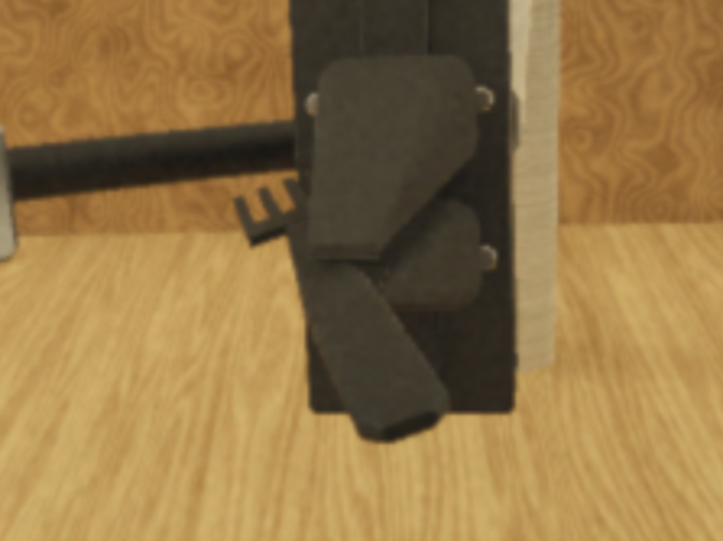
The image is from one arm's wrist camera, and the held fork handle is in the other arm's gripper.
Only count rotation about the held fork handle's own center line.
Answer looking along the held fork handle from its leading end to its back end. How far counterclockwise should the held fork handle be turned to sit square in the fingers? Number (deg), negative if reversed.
-16.7
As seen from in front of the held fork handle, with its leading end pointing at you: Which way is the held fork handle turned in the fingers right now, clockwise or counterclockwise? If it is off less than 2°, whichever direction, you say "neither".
Counterclockwise
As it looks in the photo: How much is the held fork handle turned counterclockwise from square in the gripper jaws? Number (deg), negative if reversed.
+16.7
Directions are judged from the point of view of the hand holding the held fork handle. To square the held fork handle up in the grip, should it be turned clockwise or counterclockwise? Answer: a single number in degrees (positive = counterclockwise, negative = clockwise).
+16.7
